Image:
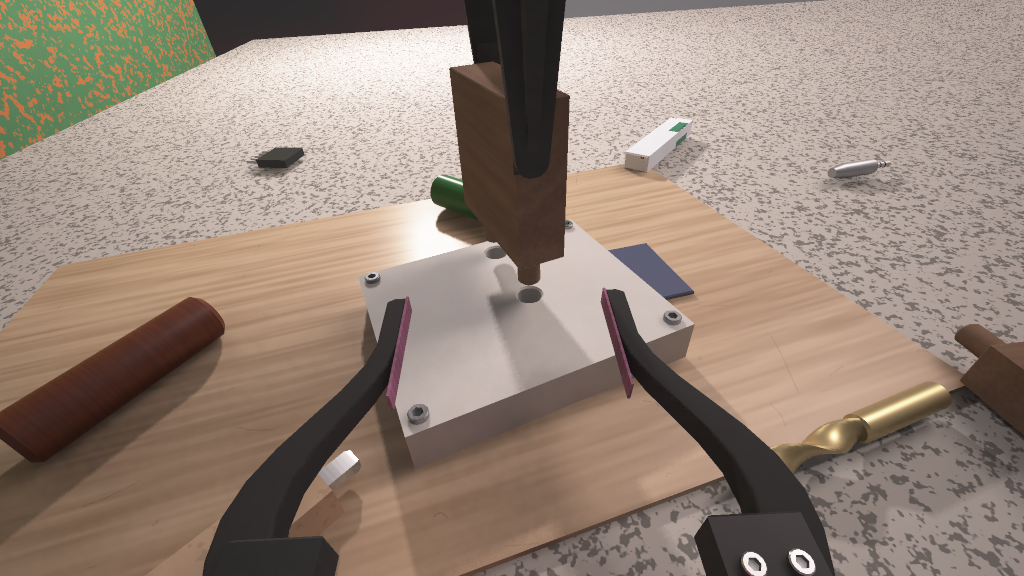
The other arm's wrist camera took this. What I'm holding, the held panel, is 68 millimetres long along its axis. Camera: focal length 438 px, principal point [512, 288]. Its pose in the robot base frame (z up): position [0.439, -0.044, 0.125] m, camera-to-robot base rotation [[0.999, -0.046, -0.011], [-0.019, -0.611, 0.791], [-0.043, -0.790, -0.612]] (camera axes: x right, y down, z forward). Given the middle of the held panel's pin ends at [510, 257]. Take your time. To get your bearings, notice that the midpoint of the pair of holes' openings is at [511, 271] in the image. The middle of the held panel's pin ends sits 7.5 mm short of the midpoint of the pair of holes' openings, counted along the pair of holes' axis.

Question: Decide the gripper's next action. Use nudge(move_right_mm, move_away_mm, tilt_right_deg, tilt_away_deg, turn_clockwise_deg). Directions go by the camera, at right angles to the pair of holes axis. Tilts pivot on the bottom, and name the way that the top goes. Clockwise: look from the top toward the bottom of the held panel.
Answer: nudge(-0.1, 0.3, 0, 0, 0)
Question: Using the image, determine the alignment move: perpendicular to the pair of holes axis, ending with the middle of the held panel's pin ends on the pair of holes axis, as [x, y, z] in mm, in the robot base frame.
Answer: [-0.1, 0.3, 0.0]
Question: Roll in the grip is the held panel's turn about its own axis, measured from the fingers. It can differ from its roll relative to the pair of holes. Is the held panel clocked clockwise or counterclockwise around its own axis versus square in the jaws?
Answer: counterclockwise
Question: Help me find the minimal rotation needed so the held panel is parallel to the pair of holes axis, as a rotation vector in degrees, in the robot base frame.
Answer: [0, 0, 0]
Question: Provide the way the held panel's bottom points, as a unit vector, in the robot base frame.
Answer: [0.00, 0.00, -1.00]
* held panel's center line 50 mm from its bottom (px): [504, 135]
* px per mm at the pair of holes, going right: 2.4
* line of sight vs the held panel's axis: 56°
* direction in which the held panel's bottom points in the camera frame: [0.04, 0.79, 0.61]
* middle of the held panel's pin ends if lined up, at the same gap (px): [510, 257]
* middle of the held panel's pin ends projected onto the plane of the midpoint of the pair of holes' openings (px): [511, 272]
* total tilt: 0°
